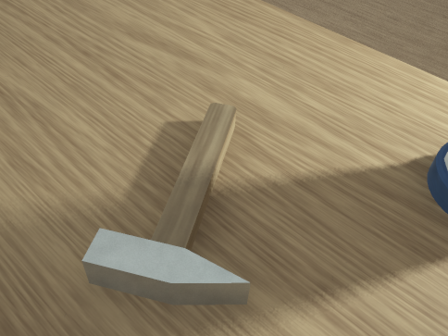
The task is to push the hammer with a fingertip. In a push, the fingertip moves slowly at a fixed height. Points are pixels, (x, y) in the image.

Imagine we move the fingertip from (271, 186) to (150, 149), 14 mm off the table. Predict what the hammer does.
It slides, and turns counterclockwise by about 35° (seen from above).
